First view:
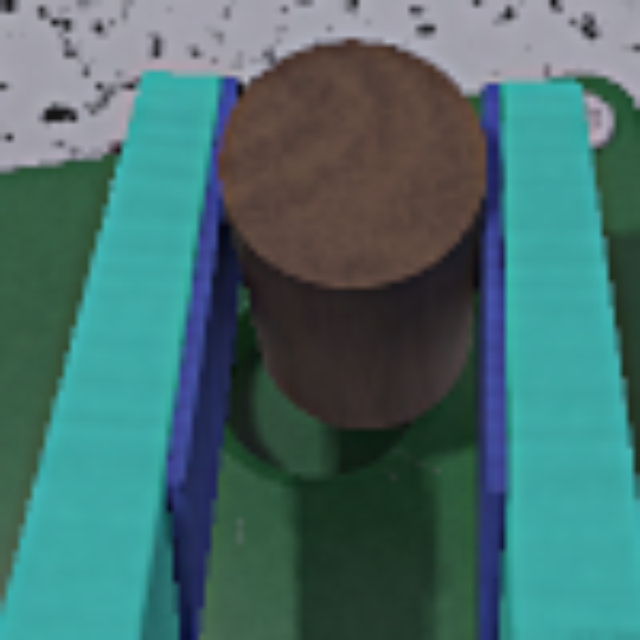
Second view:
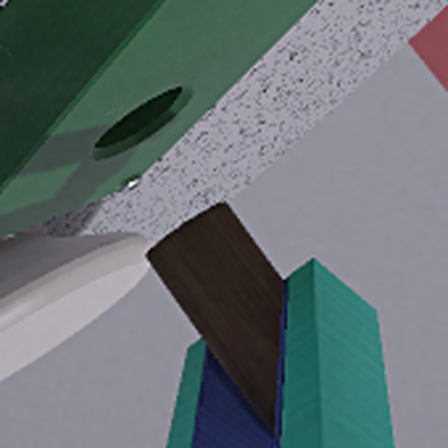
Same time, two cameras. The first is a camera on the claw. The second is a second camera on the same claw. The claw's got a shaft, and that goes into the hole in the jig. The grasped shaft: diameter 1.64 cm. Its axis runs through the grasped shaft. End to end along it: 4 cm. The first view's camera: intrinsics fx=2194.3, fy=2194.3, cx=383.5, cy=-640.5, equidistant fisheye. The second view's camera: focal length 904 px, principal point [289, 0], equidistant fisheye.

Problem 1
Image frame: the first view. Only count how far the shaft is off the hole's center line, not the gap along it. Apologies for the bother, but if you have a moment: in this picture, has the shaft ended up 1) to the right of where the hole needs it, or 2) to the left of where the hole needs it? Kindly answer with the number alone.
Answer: 1
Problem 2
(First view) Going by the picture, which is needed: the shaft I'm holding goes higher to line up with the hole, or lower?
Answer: higher
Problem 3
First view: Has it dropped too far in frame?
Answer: Yes
